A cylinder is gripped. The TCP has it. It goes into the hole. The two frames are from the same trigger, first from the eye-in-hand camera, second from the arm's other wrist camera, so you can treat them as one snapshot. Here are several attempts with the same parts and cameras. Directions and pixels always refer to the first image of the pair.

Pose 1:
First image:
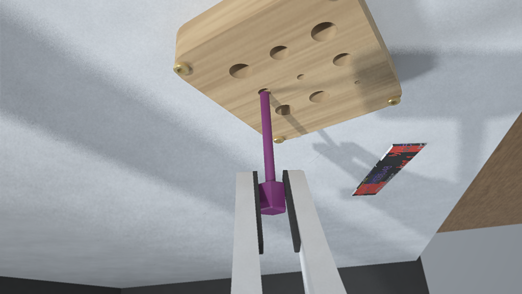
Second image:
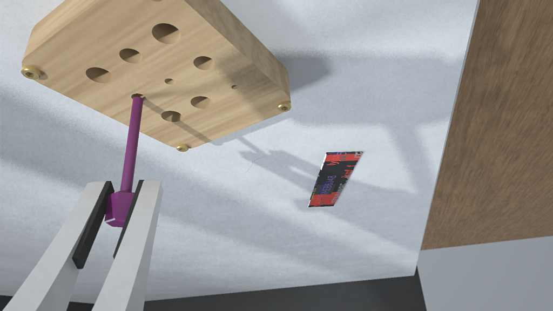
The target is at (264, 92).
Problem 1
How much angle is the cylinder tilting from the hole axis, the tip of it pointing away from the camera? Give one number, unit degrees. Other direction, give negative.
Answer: 0.0
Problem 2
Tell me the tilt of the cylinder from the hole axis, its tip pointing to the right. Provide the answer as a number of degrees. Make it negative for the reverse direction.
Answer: 0.0
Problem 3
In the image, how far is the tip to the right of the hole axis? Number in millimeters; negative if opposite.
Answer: 0
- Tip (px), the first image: (264, 92)
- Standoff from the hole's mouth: 0 mm

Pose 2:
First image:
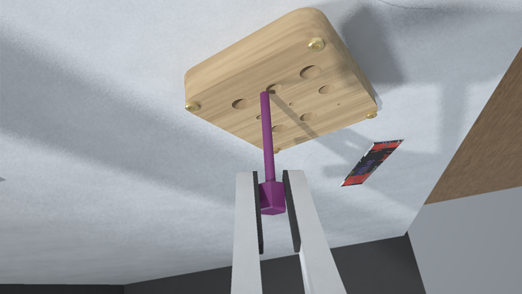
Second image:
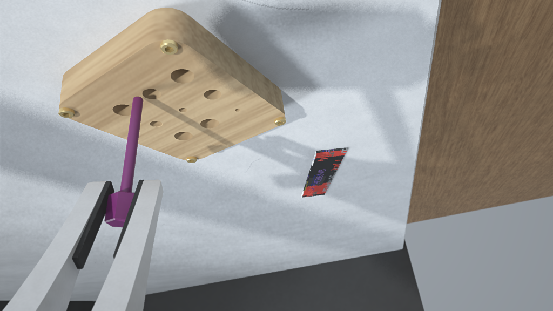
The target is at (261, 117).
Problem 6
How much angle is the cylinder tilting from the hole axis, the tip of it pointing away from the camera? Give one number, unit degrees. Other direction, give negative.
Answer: 2.9
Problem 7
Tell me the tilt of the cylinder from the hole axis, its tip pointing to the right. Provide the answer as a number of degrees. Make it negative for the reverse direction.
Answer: 4.4
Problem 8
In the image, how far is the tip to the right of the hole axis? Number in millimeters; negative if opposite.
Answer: 3
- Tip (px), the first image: (264, 92)
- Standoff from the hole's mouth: 3 mm

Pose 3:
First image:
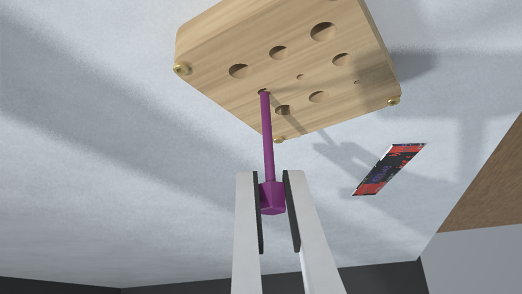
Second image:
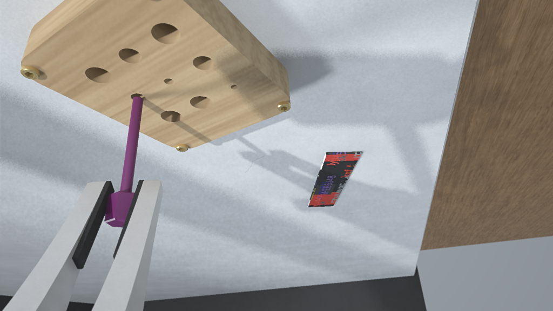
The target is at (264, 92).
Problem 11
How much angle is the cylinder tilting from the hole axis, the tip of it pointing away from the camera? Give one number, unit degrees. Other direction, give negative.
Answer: 0.0
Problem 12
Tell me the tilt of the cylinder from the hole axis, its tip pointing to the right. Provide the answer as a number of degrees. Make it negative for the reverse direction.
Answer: 0.0
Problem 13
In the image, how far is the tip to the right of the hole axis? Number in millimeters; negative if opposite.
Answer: 0
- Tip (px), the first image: (264, 92)
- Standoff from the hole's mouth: 0 mm
